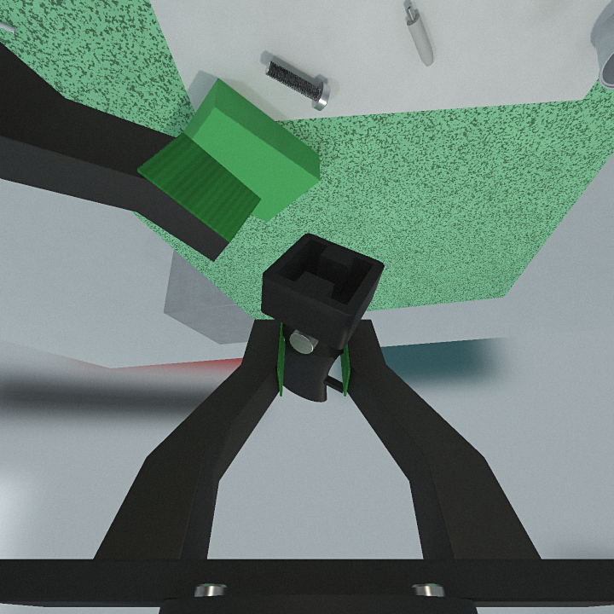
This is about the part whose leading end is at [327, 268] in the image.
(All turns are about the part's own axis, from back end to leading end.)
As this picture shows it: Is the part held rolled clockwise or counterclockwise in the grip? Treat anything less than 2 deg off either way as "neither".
Clockwise

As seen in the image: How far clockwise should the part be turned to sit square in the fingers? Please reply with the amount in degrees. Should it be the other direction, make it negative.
-28

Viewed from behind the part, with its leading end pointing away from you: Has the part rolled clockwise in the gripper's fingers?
No

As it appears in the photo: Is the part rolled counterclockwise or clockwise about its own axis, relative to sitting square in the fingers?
Clockwise
